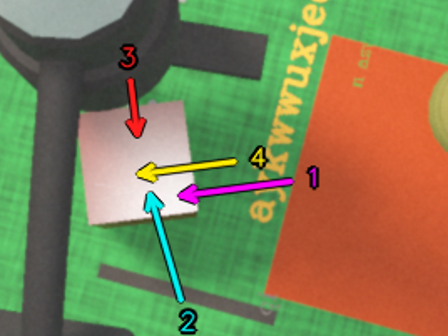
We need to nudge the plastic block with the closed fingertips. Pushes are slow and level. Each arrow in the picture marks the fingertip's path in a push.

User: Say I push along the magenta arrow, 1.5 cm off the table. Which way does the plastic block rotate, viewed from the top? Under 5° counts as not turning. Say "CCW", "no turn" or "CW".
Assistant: CW

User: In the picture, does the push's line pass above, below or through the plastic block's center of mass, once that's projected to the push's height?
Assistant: Below it

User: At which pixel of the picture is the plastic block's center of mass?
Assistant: (140, 169)

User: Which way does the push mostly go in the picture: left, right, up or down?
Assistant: left

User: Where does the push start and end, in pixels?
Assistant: From (290, 181) to (181, 195)
